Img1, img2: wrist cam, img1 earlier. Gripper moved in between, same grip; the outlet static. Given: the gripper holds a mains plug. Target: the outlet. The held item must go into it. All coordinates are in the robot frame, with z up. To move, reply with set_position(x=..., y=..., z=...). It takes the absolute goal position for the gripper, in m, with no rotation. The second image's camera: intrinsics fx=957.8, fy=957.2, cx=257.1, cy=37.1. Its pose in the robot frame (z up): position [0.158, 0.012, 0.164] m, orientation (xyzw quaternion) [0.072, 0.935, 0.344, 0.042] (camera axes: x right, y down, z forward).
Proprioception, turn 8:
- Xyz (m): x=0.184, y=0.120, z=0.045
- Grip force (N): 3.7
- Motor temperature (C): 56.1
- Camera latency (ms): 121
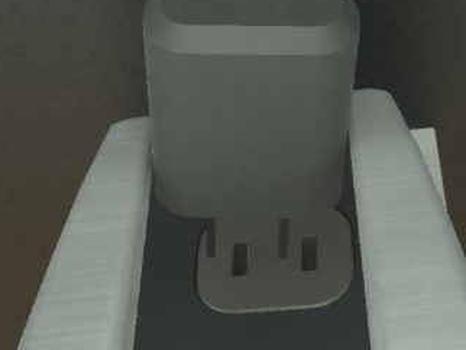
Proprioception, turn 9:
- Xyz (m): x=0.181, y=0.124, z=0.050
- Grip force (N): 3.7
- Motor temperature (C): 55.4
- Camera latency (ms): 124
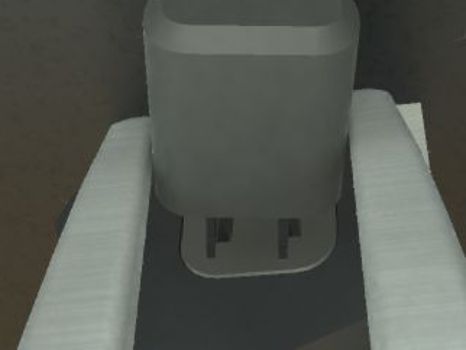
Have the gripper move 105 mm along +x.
set_position(x=0.286, y=0.124, z=0.050)

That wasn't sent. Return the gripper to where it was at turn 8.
set_position(x=0.184, y=0.120, z=0.045)
